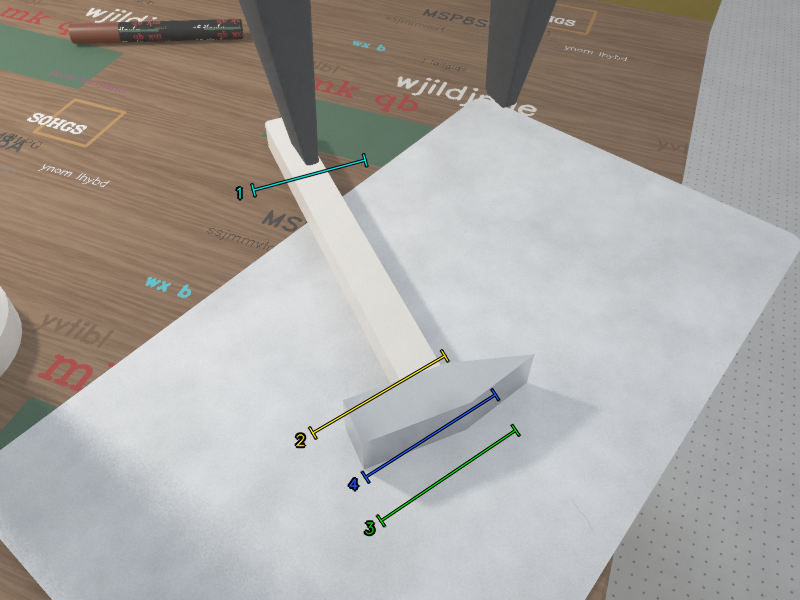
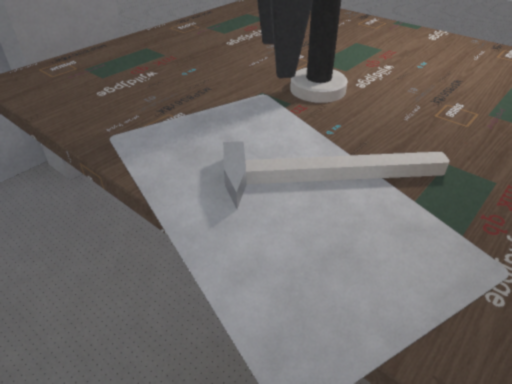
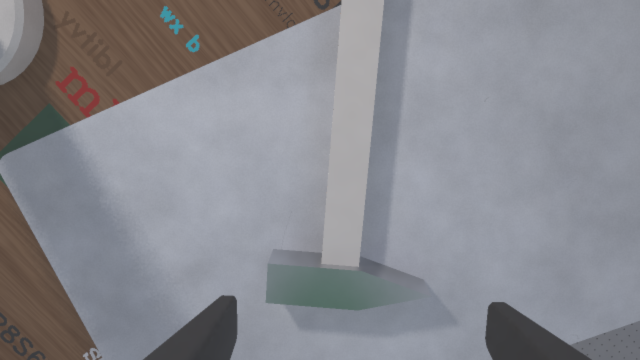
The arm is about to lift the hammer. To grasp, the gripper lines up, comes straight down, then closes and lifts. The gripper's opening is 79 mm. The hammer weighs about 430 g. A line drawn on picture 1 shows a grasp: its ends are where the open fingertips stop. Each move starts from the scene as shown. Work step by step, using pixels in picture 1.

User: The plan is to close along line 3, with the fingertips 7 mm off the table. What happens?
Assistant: Open fingertips: [381, 520] and [515, 430]
Way in: clear.
Between the pads: nothing. They close 9 mm to the side of it.
Answer: The fingers miss it, and close on air.

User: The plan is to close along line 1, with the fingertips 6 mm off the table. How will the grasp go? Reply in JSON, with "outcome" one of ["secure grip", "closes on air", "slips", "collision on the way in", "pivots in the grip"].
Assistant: Open fingertips: [253, 190] and [365, 160]
Way in: clear.
The fingers overlap it by 12 mm from their tips.
Width at the pads: 22 mm
Once gripped, the pads press on it head-on.
Weight: about 430 g
Center of mass: [412, 378], 180 mm horizontally from the middle of where it's gripped
That's more twist than the pads can resist.
Answer: {"outcome": "pivots in the grip"}

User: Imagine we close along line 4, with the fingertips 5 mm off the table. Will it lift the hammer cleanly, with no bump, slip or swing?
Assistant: Open fingertips: [365, 477] and [495, 394]
Way in: a finger hits the hammer at [509, 373].
Answer: No.
